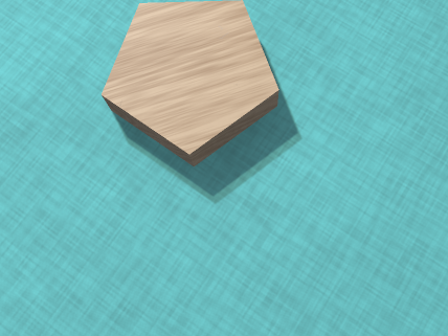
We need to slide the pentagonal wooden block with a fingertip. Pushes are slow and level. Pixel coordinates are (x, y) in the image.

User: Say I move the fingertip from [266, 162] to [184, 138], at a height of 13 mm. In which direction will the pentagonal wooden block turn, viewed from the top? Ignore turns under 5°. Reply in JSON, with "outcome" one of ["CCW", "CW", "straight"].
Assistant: {"outcome": "CW"}
